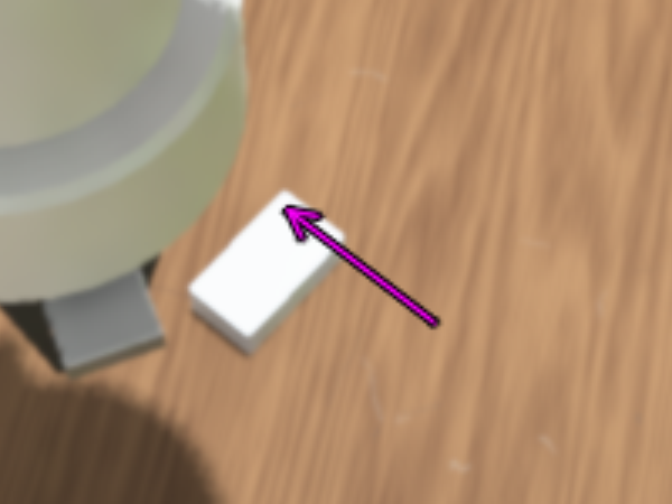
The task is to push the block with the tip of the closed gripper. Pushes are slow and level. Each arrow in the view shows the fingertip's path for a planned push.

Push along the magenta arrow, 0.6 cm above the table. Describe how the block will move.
It slides, and turns counterclockwise by about 55° (seen from above).
